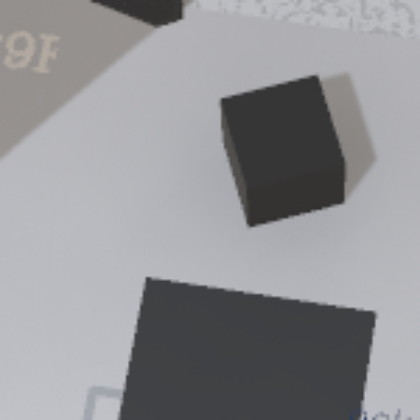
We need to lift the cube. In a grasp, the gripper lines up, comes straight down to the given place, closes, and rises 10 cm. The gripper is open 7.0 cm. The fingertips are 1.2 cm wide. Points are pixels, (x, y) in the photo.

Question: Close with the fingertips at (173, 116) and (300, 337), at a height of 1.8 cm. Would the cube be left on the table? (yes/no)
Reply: yes
